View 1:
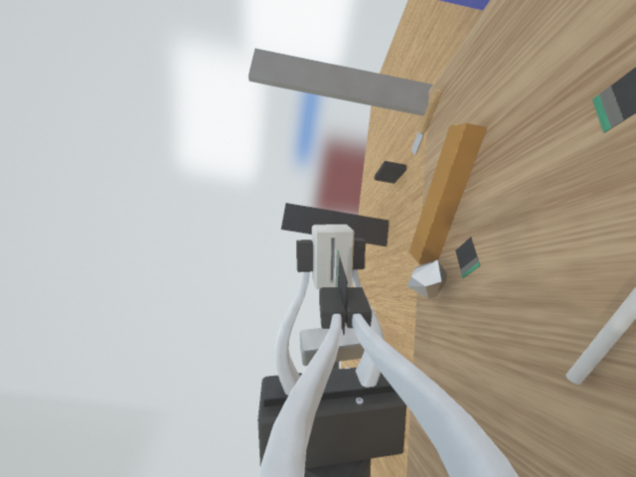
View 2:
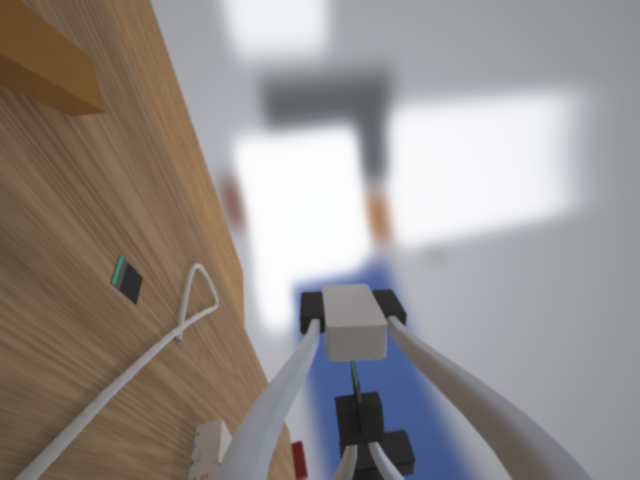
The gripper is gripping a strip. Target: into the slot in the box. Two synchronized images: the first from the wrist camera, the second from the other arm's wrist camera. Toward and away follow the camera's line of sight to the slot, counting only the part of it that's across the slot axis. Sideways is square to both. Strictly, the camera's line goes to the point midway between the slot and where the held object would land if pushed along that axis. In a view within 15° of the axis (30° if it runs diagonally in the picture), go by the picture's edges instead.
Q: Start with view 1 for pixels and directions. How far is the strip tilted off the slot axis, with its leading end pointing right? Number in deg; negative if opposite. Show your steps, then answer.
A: Leading end at [336, 272]
10 mm back along its center line: [338, 281]
If it were straight, that would be at [340, 280]
The difference has a component of 2.3 px left
At about 1.91 px/mm, that's 2.3 / 1.91 = 1.2 mm
Its rear end leans asin(1.2 / 10) = 7° that way, so its leading end points right
Answer: 7
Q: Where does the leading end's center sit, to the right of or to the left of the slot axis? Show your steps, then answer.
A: Leading end at [336, 272], slot at [333, 261]
Gap along the axis ≈ 12.8 mm
Pushed straight in, it lands at [332, 264]
Its miss has a component of 2.3 px left
Scale that way ≈ 1.65 px/mm
Offset = 2.3 / 1.65 = 1.4 mm
Answer: Left
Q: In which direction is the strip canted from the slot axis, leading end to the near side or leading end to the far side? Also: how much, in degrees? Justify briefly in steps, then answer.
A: If it were straight, the strip would be seen about 26° from end-on
It's seen about 28° from end-on
Its rear end leans 28 - 26 = 2° to the far side, so its leading end points to the near side
Answer: 2 degrees to the near side
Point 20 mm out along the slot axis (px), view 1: [340, 274]
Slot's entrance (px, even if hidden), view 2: [351, 333]
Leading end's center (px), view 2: [352, 360]
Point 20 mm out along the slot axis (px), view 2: [351, 370]
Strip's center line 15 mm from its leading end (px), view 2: [356, 388]
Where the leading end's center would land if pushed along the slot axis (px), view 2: [353, 336]
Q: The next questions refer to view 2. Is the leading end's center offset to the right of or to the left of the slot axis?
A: Right
